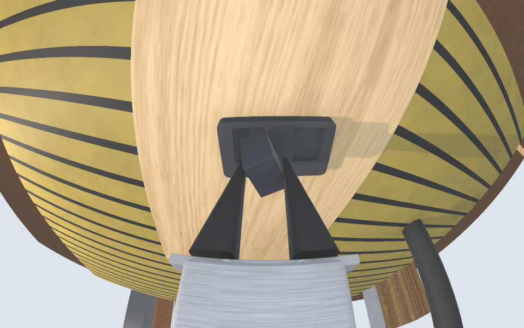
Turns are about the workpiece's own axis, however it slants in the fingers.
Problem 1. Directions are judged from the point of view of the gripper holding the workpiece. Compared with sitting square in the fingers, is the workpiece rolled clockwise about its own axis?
no
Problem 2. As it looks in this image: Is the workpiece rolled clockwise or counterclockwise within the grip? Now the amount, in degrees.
21.6 degrees counterclockwise
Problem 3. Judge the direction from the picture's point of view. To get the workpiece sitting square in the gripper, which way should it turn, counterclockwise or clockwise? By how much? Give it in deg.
21.6 degrees clockwise
